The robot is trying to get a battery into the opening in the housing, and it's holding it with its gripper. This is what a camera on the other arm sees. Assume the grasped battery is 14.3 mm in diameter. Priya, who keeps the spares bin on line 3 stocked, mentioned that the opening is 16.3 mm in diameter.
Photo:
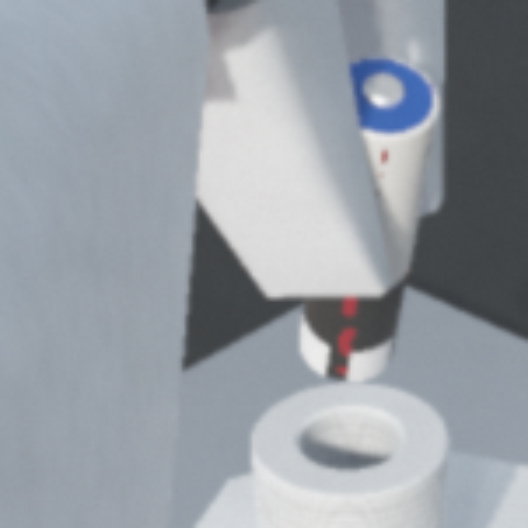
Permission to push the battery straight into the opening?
Not yet. Swing the battery's rear end 7° left and 20° away from the camera, pivoting on its lower end. Move the battery 0.8 mm away from the camera. Then guide it straight in.
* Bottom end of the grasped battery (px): [346, 345]
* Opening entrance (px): [349, 436]
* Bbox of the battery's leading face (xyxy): [299, 308, 393, 383]
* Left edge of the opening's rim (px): [298, 438]
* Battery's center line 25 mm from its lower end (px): [363, 231]
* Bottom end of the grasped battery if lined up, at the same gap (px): [346, 342]
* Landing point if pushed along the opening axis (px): [350, 439]
